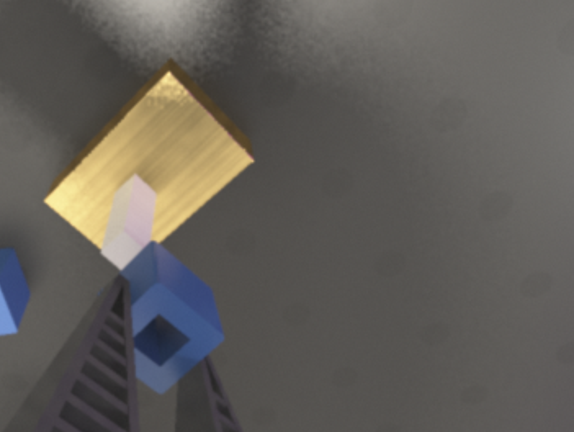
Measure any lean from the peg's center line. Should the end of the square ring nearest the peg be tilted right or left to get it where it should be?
right

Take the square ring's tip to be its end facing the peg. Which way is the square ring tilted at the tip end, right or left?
Left

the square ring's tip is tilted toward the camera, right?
no

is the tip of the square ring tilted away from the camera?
yes

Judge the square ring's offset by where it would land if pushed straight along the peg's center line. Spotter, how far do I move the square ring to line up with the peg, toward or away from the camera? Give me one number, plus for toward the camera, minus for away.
+2.5 mm

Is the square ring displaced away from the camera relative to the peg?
Yes

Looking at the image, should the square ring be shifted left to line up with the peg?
Yes

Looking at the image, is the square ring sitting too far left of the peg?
No
